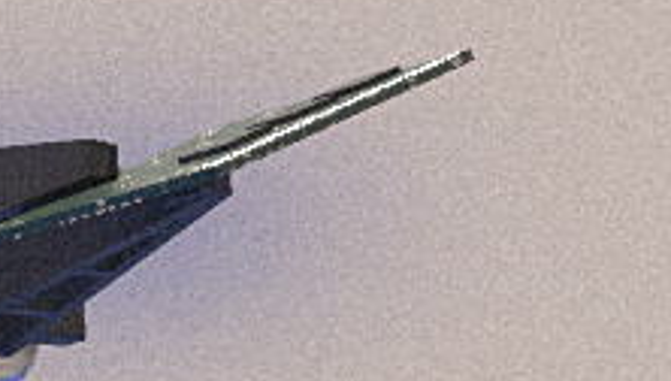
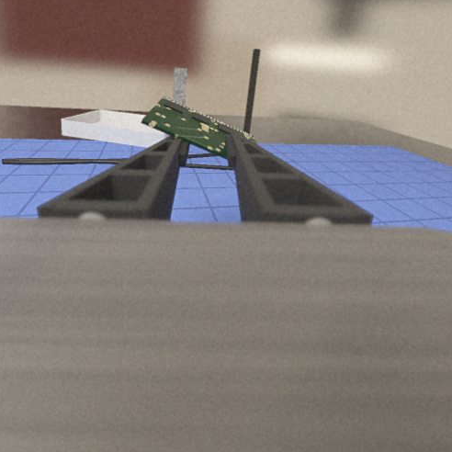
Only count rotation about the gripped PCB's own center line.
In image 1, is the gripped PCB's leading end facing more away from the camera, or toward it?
toward
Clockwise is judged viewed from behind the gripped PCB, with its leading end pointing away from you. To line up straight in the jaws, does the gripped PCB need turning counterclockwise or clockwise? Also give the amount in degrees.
23 degrees counterclockwise
